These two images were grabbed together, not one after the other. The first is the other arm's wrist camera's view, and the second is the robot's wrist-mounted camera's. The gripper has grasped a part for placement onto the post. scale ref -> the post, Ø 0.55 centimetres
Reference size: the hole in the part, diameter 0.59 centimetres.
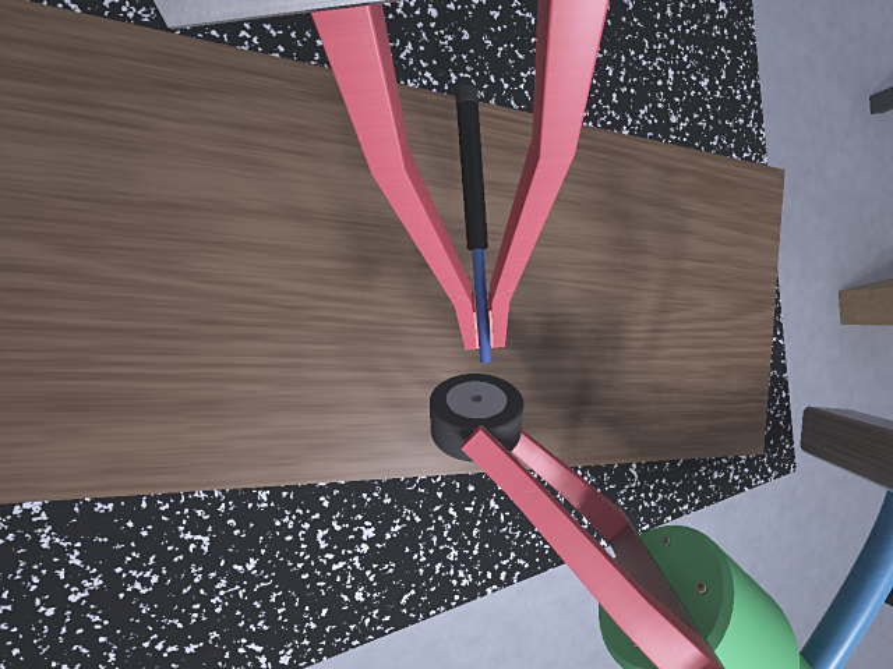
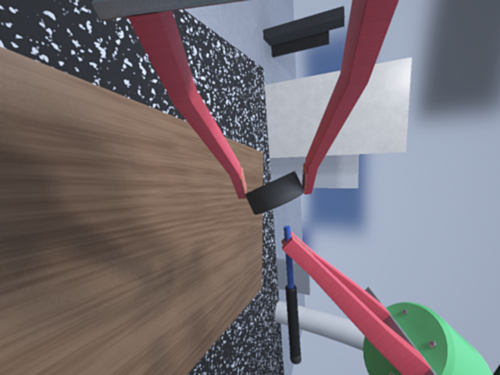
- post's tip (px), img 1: (485, 361)
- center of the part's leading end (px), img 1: (476, 398)
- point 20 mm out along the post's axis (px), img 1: (488, 402)
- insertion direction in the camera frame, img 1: [-0.08, -0.99, -0.11]
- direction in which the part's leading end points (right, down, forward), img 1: [0.01, -0.89, -0.46]
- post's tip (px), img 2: (286, 226)
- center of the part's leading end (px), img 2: (279, 203)
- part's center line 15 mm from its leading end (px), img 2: (271, 186)
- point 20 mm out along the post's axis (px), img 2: (285, 202)
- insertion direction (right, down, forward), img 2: [0.08, 0.99, 0.12]
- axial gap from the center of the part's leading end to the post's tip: 19 mm
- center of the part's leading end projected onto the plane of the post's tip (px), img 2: (280, 224)
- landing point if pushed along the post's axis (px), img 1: (473, 360)
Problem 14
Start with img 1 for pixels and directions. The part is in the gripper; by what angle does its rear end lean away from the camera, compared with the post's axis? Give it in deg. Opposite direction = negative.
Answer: 21
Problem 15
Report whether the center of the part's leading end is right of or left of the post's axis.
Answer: left
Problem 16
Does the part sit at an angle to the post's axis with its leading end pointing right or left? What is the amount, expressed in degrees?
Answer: right, 5 deg
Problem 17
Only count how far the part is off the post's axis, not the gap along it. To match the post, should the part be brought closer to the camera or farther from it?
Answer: Closer
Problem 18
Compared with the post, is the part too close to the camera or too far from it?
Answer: Too far
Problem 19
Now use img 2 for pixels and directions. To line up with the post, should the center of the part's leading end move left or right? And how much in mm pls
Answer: right, 5 mm
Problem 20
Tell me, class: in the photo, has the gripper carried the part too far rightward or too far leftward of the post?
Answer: It has carried it too far leftward.
